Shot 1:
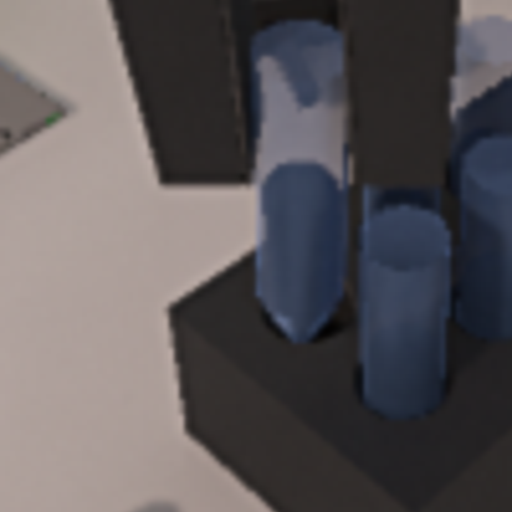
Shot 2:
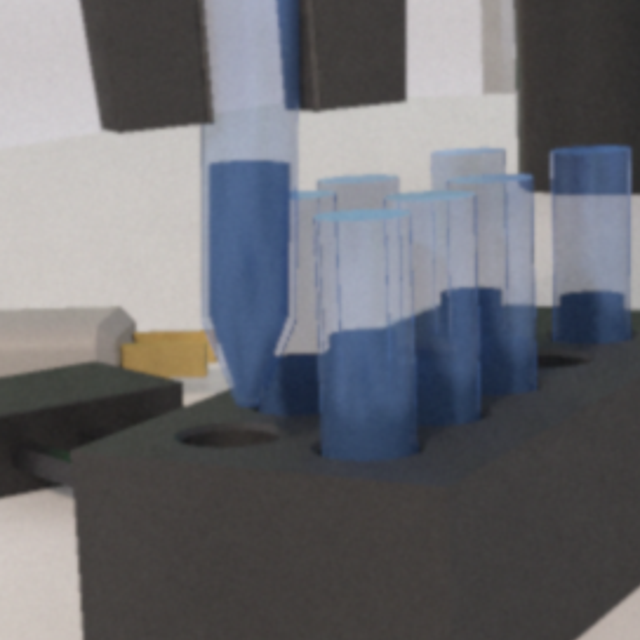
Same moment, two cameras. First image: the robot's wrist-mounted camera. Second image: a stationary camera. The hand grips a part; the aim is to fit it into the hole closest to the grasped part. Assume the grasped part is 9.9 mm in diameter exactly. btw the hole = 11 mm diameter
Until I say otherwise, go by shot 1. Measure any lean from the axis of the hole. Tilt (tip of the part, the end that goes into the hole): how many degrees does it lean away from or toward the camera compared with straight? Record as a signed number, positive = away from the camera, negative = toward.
2°

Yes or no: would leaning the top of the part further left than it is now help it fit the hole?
yes

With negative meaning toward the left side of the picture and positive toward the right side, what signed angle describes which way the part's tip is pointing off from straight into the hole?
-2°

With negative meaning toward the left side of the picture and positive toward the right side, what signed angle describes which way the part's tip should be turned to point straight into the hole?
+2°

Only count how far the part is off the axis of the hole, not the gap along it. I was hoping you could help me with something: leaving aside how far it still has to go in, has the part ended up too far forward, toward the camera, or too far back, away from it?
forward

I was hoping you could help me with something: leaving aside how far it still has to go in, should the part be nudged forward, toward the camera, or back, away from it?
back

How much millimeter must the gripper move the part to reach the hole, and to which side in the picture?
1.2 mm to the right

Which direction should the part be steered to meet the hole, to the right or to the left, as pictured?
It should be steered to the right.
